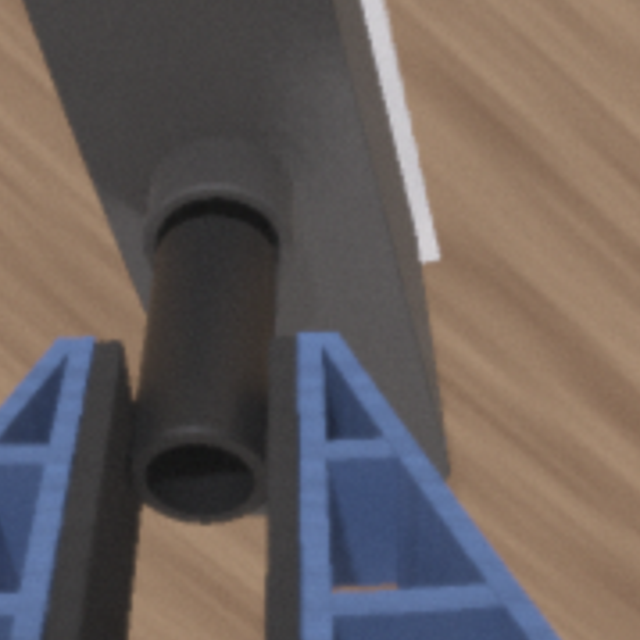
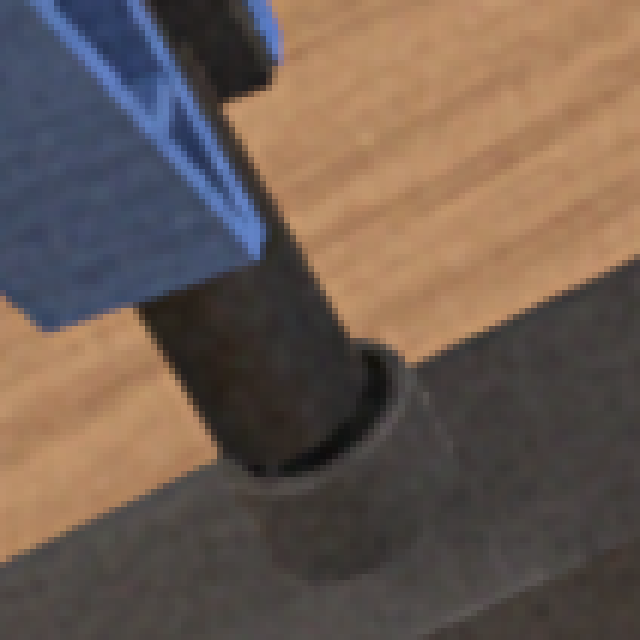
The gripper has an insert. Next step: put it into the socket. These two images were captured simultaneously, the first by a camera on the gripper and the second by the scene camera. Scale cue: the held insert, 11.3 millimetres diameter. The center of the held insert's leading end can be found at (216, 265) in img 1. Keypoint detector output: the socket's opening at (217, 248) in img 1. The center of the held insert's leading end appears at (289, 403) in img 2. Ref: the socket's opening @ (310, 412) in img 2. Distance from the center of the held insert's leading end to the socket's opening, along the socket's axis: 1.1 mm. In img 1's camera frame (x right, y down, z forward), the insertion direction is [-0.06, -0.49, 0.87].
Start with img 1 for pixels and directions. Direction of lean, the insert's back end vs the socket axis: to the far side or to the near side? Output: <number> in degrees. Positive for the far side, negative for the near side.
0
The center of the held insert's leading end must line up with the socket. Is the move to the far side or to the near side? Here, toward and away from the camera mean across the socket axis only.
Near side
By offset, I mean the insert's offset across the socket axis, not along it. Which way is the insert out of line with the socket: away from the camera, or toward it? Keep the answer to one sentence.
It is out of line away from the camera.
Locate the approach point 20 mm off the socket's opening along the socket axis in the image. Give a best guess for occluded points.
(205, 399)
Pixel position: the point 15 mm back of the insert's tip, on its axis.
(207, 375)
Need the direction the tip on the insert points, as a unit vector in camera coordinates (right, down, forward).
[-0.06, -0.49, 0.87]
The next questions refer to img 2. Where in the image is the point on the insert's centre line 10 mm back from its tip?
(222, 288)
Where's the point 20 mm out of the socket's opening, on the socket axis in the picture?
(174, 177)
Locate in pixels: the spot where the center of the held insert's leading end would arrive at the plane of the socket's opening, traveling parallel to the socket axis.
(297, 415)
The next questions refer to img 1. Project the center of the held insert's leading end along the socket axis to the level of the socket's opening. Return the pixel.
(216, 257)
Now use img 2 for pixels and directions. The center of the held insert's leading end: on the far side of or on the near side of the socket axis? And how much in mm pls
0.6 mm to the far side
